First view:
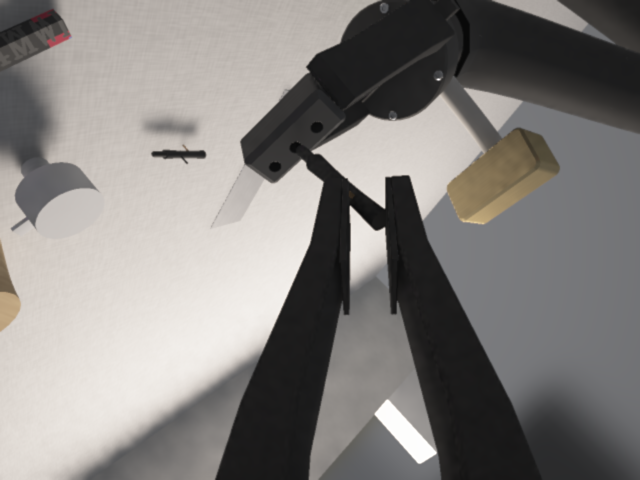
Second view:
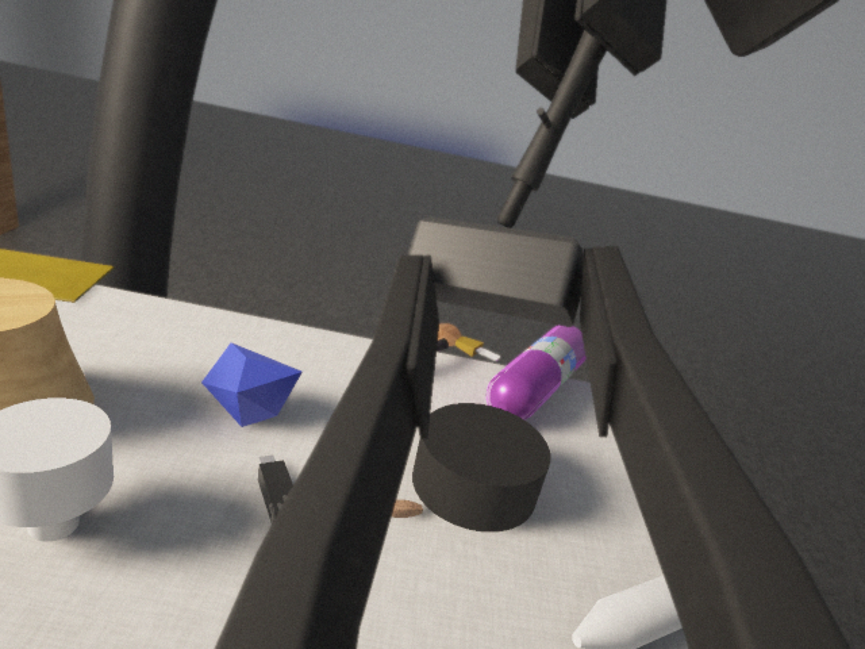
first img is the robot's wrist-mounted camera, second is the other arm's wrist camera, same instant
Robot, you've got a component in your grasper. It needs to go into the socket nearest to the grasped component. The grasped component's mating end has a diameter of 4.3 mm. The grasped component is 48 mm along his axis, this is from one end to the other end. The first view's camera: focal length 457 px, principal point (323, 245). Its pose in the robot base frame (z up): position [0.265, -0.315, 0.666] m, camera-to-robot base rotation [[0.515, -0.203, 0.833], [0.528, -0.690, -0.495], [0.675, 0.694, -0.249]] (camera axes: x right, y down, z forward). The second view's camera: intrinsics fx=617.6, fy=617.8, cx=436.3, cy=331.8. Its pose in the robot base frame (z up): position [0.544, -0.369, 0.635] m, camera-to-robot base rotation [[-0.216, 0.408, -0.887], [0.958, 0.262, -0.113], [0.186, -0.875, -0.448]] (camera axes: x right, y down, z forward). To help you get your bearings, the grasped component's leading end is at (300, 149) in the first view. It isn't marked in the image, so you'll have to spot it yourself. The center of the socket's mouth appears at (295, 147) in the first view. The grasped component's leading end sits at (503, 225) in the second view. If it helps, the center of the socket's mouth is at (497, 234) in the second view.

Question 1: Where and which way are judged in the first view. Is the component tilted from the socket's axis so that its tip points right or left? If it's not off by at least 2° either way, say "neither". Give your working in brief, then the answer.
Tip at (300, 149)
30 mm back along its center line: (346, 190)
If it were straight, that would be at (318, 200)
The difference has a component of 29.6 px right
At about 3.17 px/mm, that's 29.6 / 3.17 = 9.3 mm
Its tail end leans asin(9.3 / 30) = 18° that way, so its tip points left
Answer: left
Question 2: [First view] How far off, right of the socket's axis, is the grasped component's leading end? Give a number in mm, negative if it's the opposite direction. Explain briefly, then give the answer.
Tip at (300, 149), socket at (295, 147)
Gap along the axis ≈ 2.1 mm
Pushed straight in, it lands at (299, 146)
Its miss has a component of 3.5 px right
Scale that way ≈ 2.76 px/mm
Offset = 3.5 / 2.76 = 1.3 mm
Answer: +1.3
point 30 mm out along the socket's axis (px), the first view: (313, 197)
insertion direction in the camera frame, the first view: [-0.23, -0.68, 0.70]
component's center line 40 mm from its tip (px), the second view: (584, 62)
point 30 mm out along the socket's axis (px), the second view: (530, 119)
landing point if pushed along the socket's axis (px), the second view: (501, 233)
